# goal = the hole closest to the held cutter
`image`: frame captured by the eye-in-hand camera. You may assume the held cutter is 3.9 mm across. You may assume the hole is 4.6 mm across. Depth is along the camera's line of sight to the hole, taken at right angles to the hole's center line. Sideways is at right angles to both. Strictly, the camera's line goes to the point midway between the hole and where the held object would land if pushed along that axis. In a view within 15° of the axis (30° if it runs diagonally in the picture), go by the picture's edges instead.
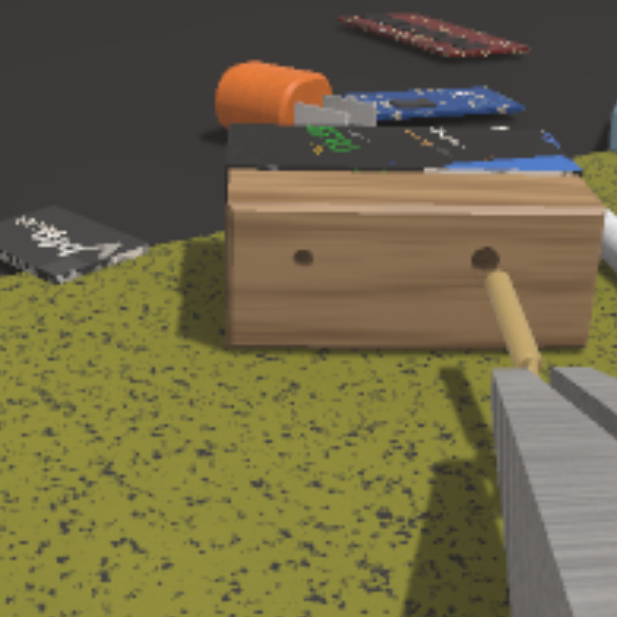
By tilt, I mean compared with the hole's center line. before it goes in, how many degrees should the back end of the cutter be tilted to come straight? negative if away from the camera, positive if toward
+6°

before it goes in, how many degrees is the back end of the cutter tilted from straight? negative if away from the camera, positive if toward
-6°

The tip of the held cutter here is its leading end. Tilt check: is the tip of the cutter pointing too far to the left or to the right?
right
